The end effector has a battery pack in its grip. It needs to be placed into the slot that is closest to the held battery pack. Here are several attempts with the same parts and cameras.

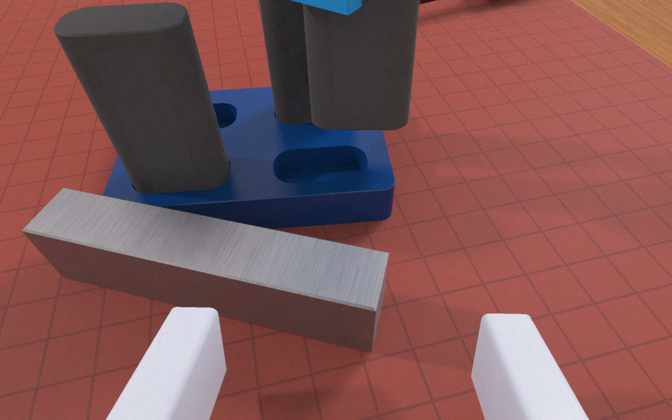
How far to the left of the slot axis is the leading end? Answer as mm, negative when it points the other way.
-14.1
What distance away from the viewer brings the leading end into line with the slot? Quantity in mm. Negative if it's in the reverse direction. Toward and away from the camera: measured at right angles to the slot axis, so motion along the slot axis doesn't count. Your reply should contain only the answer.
-6.7
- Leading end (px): (360, 117)
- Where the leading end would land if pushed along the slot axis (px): (359, 150)
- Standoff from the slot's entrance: 14.9 mm

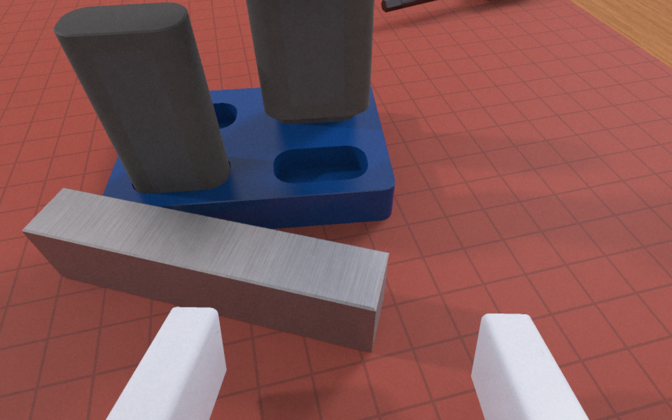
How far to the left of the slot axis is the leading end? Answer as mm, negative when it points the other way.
0.0
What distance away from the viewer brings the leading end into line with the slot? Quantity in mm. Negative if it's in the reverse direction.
0.0
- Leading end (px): (316, 102)
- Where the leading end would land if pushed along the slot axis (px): (320, 163)
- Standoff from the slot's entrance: 25.8 mm

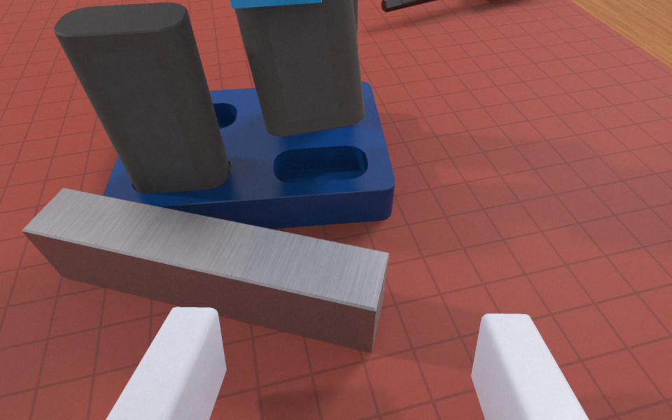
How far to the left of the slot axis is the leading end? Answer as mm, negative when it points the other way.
0.8
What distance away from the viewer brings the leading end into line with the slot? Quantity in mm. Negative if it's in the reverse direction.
-2.8
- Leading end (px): (315, 120)
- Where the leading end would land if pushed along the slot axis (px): (318, 158)
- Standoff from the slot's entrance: 17.1 mm

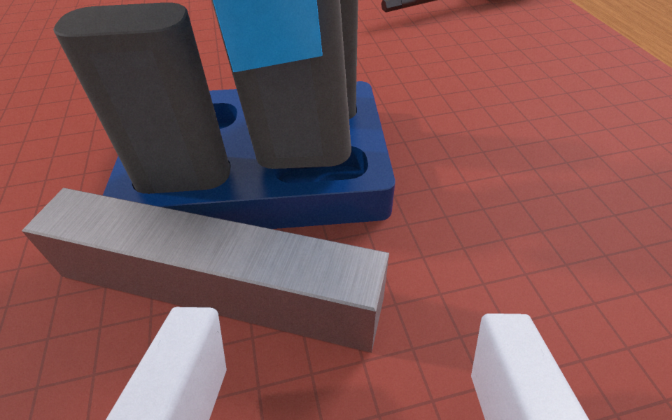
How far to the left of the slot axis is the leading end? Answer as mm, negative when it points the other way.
5.6
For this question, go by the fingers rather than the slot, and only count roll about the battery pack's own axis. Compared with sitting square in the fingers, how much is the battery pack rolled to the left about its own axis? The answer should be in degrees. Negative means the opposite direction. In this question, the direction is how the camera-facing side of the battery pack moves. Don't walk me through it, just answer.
15
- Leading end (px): (303, 152)
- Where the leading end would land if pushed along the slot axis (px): (305, 163)
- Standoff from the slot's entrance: 5.5 mm
